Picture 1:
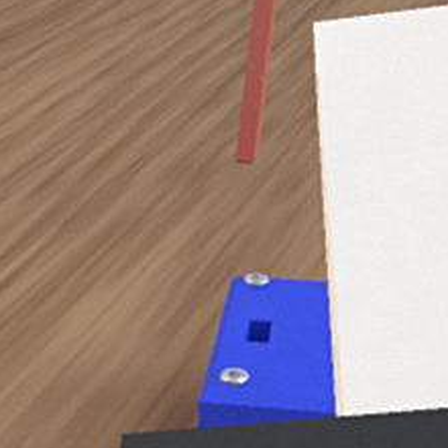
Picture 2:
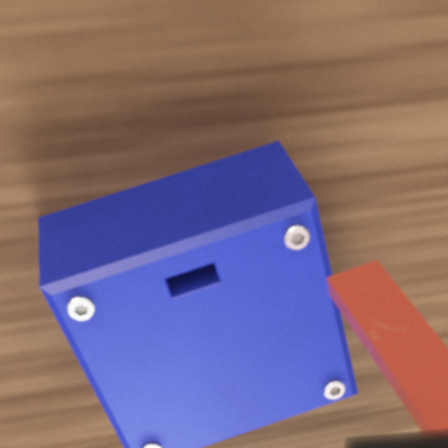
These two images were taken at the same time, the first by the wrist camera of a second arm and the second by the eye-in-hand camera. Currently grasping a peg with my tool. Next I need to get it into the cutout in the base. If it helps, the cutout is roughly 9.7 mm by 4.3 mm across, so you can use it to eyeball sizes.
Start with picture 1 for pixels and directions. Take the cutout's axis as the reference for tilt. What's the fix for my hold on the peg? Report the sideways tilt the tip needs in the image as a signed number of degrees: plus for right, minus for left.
4°

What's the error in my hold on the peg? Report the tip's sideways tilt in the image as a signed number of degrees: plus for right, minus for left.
-4°

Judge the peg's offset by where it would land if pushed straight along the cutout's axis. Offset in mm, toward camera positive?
-26 mm

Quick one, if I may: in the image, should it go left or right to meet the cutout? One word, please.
right

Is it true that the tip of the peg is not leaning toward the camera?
No

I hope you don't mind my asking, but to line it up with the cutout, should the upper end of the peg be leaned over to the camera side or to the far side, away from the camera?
Camera side
